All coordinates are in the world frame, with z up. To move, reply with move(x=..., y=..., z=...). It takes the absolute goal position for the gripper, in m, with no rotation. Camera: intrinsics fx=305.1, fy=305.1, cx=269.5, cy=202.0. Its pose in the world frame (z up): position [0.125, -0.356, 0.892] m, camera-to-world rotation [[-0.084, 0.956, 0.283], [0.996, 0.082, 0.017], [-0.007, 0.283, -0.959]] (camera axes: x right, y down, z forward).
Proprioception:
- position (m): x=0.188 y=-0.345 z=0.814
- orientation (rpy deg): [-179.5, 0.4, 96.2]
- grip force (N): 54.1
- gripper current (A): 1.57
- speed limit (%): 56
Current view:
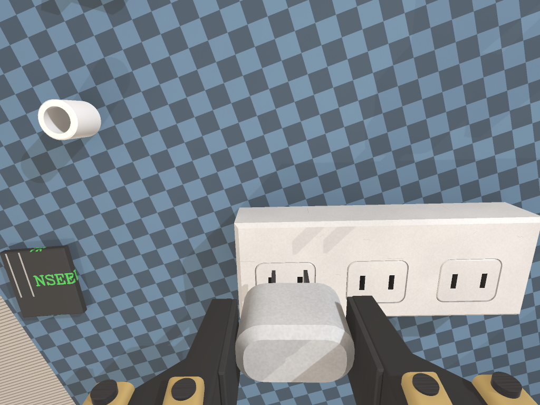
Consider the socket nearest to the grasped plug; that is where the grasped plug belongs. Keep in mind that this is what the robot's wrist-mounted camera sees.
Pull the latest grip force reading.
54.1 N
